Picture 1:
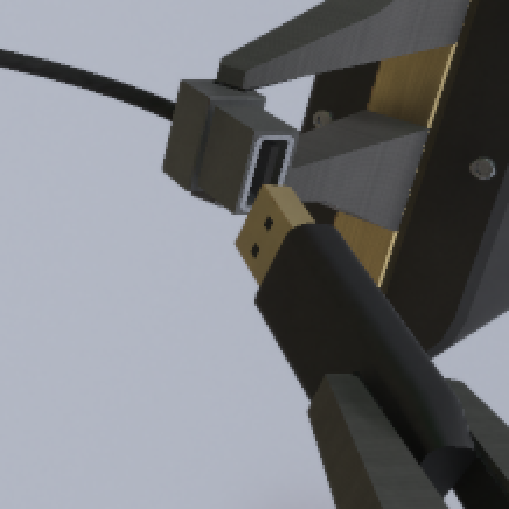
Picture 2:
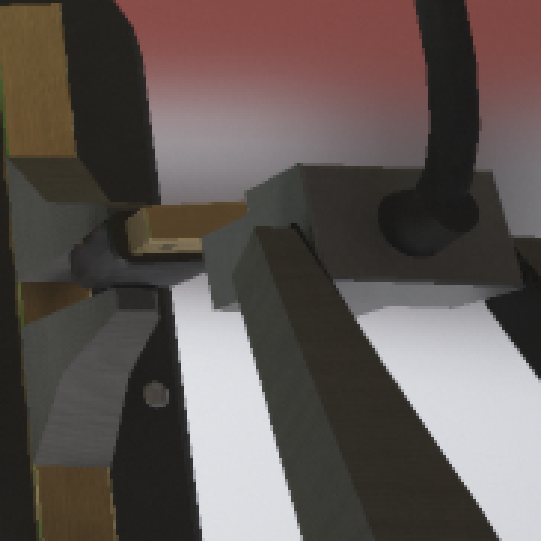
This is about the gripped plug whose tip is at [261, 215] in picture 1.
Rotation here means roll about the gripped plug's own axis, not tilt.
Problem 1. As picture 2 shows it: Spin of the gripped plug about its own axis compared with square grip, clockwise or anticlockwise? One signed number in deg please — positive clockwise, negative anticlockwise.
-3
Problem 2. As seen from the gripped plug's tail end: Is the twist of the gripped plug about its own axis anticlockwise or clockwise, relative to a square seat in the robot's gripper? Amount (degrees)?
clockwise, 3 degrees
